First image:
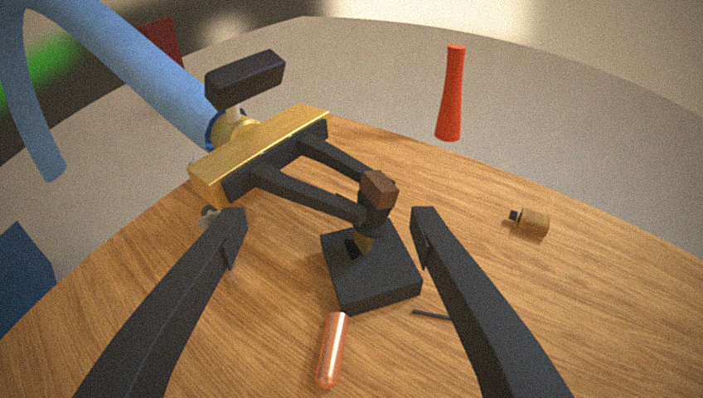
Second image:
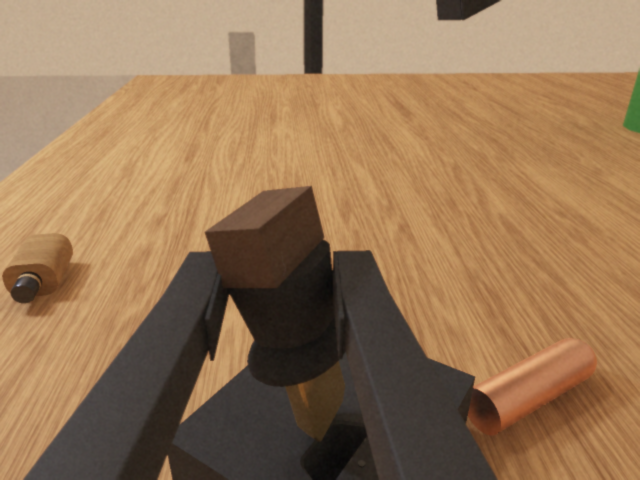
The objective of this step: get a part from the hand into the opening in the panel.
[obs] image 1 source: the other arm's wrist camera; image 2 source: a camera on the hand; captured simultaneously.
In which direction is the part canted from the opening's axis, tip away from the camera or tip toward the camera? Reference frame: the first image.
Toward
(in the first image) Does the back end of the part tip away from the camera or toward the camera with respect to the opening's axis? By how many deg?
6.1° away
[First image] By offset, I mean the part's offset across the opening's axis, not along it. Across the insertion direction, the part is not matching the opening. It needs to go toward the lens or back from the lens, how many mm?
Back from the lens, 3 mm.
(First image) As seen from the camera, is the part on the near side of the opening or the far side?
near
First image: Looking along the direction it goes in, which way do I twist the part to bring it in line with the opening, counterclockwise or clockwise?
Twist it 9.2° clockwise.
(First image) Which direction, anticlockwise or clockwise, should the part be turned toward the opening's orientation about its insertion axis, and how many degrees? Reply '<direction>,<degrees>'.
clockwise,9.2
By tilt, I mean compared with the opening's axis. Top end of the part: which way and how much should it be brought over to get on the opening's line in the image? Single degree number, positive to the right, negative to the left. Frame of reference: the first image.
-13.9°
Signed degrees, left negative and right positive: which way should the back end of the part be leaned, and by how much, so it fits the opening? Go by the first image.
-13.9°
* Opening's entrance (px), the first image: (352, 247)
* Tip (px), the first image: (361, 247)
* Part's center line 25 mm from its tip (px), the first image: (368, 223)
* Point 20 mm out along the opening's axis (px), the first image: (351, 231)
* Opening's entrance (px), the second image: (333, 449)
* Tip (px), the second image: (322, 418)
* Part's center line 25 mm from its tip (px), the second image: (301, 345)
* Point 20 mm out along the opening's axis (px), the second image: (335, 394)
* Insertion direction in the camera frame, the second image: [-0.01, 0.88, 0.47]
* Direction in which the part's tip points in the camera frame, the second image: [0.23, 0.91, 0.36]
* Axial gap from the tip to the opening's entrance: 3 mm
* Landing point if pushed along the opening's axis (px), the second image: (322, 427)
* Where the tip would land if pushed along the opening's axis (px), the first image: (362, 249)
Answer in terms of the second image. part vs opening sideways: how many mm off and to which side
3 mm, left
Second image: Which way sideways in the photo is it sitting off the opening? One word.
left
